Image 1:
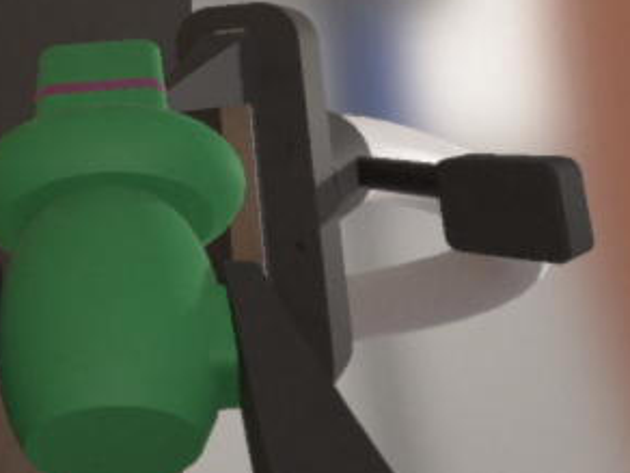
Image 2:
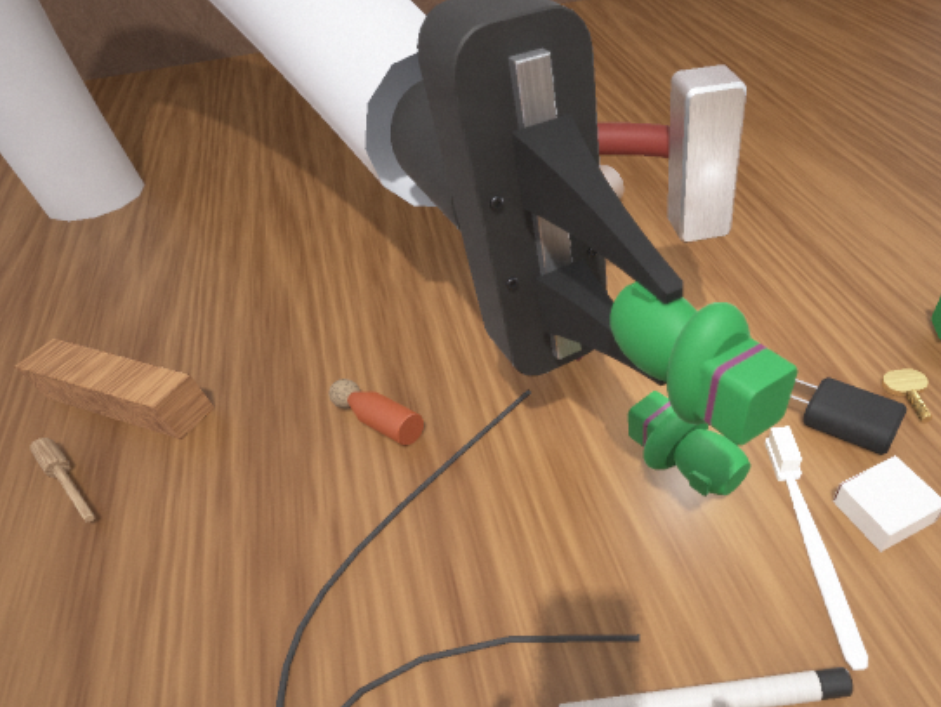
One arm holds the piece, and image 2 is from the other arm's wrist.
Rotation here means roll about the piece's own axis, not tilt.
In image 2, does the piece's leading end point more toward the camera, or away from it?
Toward

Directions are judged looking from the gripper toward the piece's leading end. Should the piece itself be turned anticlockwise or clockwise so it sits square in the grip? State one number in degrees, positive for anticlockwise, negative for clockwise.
-5

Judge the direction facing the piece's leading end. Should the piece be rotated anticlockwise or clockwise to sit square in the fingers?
Anticlockwise

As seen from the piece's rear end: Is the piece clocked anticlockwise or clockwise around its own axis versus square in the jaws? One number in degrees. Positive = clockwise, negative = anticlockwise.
-5

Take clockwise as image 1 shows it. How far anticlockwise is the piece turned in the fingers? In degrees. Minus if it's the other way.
5
